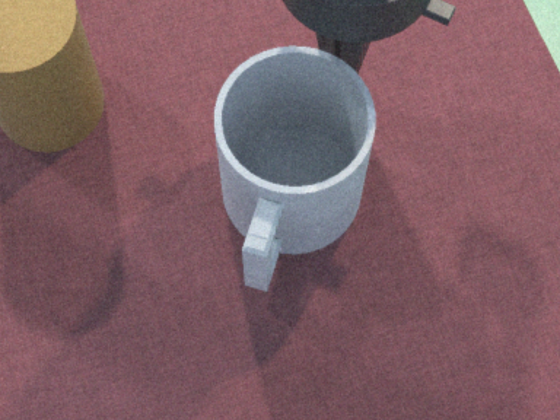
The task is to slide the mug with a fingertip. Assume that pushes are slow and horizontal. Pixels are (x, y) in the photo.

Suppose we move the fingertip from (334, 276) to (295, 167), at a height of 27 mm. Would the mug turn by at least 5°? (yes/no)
yes
